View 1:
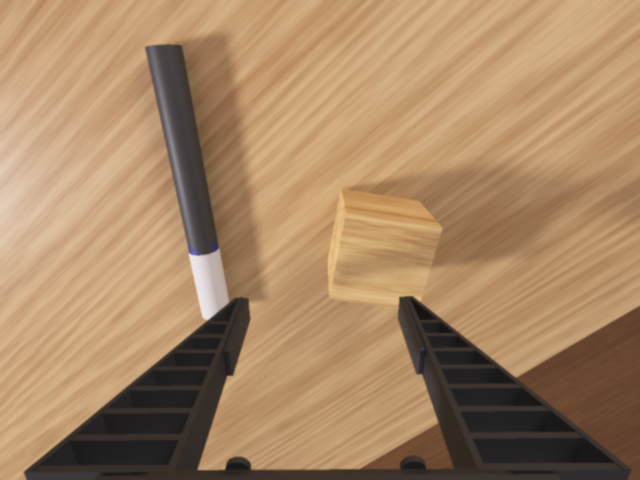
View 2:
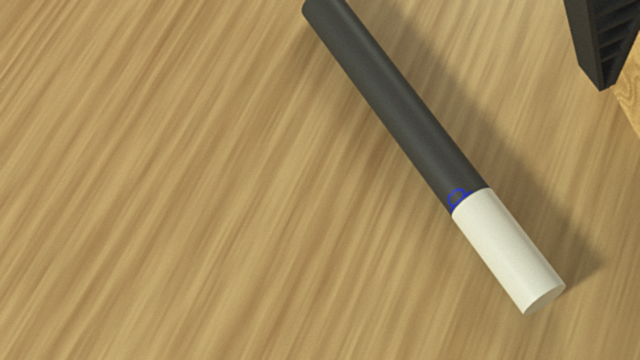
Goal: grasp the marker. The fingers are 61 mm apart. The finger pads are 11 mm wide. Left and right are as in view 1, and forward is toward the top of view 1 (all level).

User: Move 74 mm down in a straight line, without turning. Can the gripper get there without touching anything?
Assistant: No
